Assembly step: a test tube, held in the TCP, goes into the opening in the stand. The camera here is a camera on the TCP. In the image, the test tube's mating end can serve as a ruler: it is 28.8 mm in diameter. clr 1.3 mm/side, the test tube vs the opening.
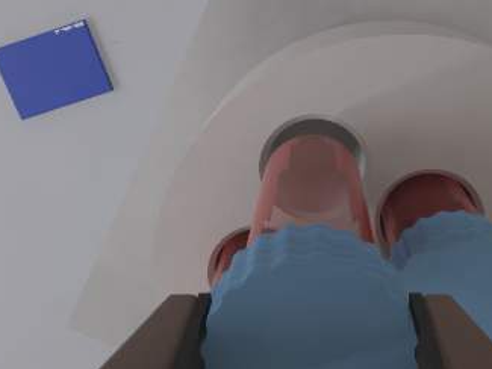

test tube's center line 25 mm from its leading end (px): (311, 211)
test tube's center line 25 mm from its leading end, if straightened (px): (311, 211)
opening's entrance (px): (315, 168)
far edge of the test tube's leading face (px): (311, 220)
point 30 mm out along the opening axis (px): (315, 203)
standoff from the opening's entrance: 10 mm
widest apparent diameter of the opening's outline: 100 px
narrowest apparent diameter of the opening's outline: 95 px
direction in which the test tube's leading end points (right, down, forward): [0.00, -0.25, 0.97]
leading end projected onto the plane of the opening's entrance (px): (312, 169)
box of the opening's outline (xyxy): [265, 120, 365, 215]
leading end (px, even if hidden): (312, 180)
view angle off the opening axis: 18°
